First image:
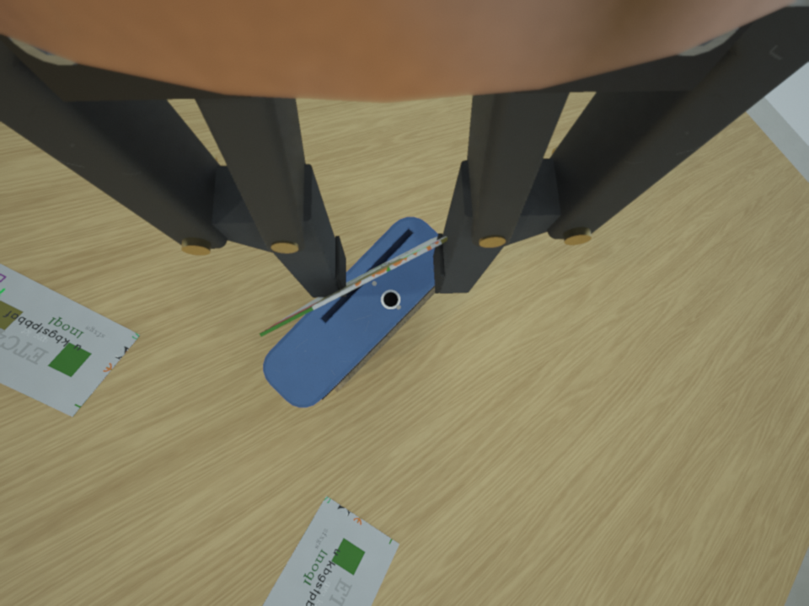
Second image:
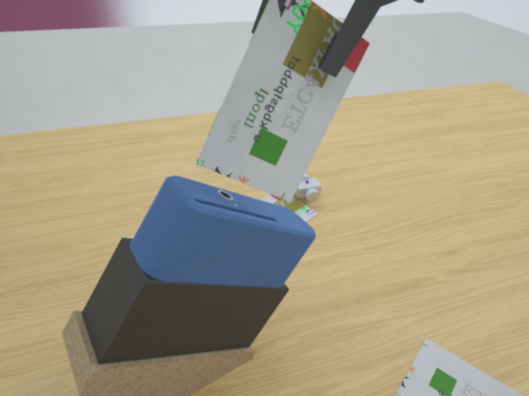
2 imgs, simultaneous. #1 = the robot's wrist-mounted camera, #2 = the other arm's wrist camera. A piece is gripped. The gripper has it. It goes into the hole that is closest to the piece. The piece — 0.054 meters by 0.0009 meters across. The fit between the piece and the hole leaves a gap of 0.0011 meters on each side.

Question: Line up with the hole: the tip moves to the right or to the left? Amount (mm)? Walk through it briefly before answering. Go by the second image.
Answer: Tip at x=246, y=184, hole at x=240, y=210
Gap along the axis ≈ 13.5 mm
Pushed straight in, it lands at x=232, y=207
Its miss has a component of 9.0 px to the left
Scale that way ≈ 2.04 px/mm
Offset = 9.0 / 2.04 = 4.4 mm
Answer: Right, 4.4 mm
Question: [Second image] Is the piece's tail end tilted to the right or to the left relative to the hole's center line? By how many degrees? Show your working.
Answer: Tip at x=246, y=184
50 mm back along its center line: x=292, y=87
If it were straight, that would be at x=302, y=91
The difference has a component of 11.0 px to the left
At about 2.2 px/mm, that's 11.0 / 2.2 = 5.0 mm
Its tail end leans asin(5.0 / 50) = 6° that way, so its tip points to the right
Answer: Left, 6°
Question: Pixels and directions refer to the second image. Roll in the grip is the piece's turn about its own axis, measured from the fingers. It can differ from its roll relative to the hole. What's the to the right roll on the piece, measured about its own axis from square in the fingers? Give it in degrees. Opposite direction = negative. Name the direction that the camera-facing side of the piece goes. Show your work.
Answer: Across its tip, its midline runs from x=197, y=165 to x=288, y=200
Square in the fingers, that would run from x=197, y=161 to x=293, y=207
So it's rolled about 26° to the right
Answer: 26
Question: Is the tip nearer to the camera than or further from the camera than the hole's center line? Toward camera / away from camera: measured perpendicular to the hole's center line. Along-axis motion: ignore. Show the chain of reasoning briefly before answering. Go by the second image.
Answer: Tip at x=246, y=184, hole at x=240, y=210
Gap along the axis ≈ 13.5 mm
Pushed straight in, it lands at x=232, y=207
Its miss has a component of 0.9 px nearer to the camera
Scale that way ≈ 0.61 px/mm
Offset = 0.9 / 0.61 = 1.5 mm
Answer: Nearer
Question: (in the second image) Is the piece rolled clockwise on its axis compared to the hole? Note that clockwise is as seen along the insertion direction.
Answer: Yes
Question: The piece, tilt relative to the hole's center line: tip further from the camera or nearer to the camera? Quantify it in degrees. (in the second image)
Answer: Nearer, 5°
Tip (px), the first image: x=373, y=270
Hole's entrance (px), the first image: x=366, y=275
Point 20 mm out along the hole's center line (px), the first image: x=360, y=272
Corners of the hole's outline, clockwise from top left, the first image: x=408, y=228, x=413, y=232, x=325, y=323, x=320, y=318
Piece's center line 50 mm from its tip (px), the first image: x=371, y=274
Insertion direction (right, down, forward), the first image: [0.04, 0.00, 1.00]
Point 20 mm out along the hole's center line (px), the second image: x=261, y=177
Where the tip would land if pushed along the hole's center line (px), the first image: x=376, y=272
